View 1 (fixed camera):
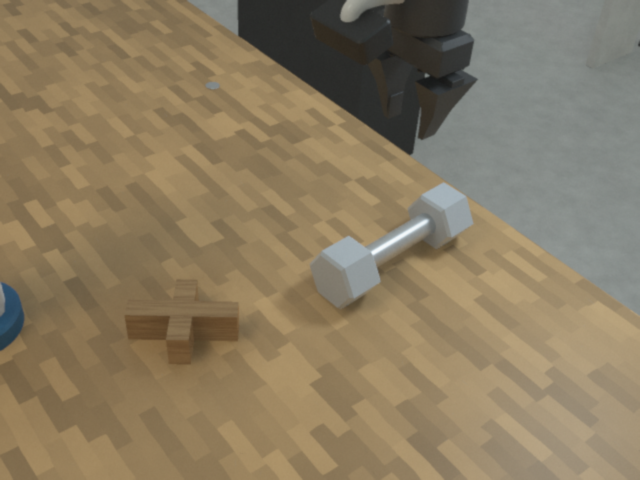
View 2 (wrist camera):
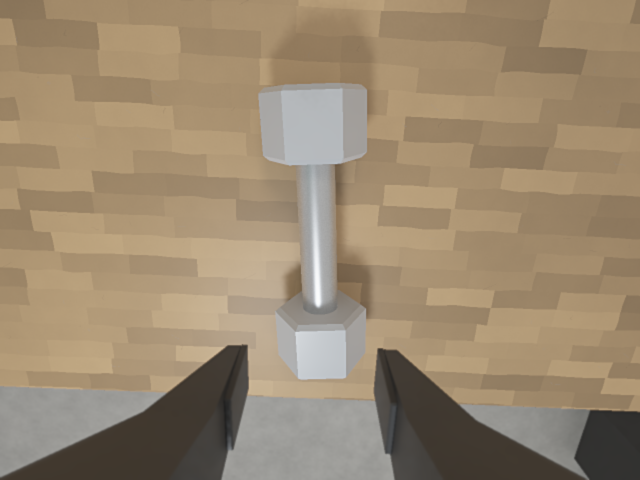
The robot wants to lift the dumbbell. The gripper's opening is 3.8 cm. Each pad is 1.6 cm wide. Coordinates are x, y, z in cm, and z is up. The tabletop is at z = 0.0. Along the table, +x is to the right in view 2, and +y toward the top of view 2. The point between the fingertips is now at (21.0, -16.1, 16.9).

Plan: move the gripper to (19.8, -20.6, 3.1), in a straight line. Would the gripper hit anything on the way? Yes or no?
Yes

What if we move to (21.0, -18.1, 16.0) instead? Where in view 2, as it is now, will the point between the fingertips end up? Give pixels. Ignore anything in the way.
(312, 398)

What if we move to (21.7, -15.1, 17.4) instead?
(335, 349)

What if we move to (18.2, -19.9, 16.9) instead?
(228, 463)
